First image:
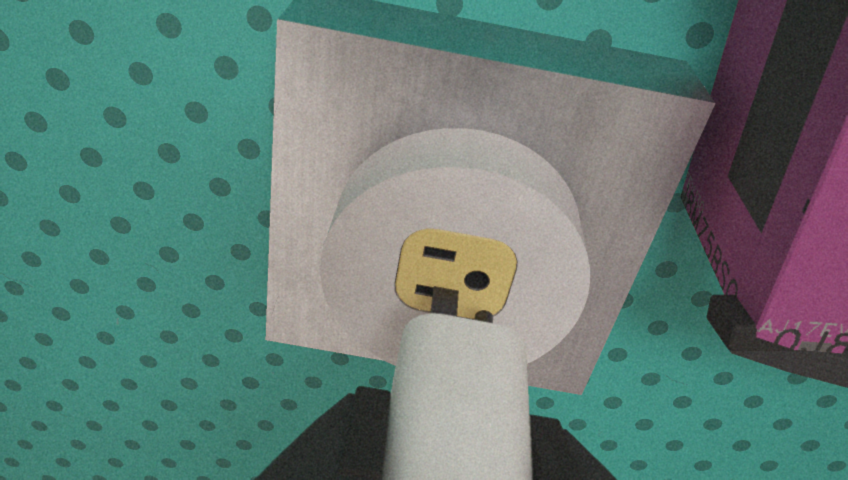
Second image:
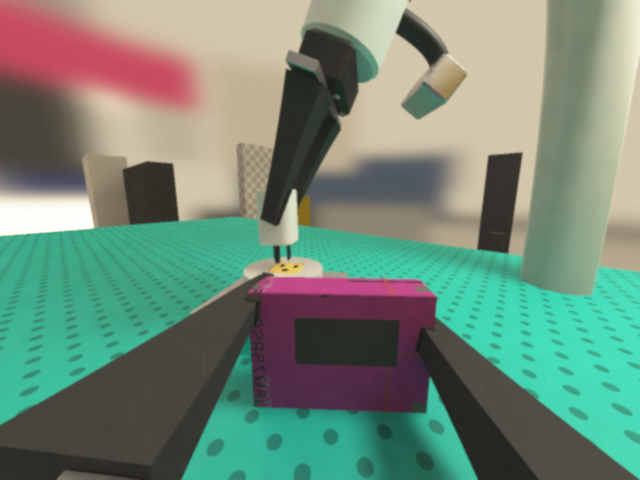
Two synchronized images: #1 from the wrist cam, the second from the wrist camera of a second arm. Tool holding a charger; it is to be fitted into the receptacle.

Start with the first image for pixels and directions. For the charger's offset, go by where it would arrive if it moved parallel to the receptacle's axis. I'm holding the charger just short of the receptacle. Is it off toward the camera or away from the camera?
It's off away from the camera.

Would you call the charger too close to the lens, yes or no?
No

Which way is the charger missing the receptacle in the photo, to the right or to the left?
It's missing it to the right.

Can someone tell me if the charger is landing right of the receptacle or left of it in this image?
It's landing right of it.

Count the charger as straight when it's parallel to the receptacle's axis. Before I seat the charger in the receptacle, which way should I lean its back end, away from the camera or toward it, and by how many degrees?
Toward the camera, by 2 degrees.
